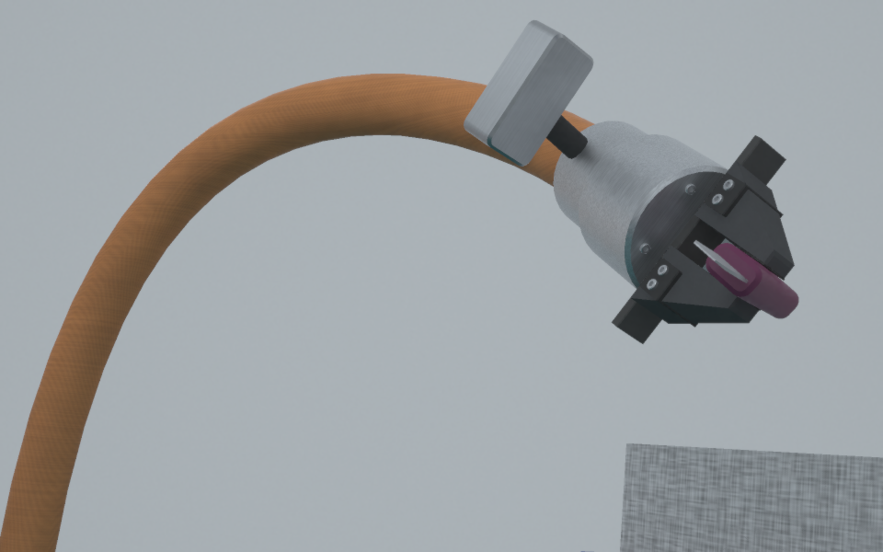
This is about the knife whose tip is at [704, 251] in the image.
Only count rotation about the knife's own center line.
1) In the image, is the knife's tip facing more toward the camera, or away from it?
Toward
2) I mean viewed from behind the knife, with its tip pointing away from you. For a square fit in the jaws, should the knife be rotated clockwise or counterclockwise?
Clockwise
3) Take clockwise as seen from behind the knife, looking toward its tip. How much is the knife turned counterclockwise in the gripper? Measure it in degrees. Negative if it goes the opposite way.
5
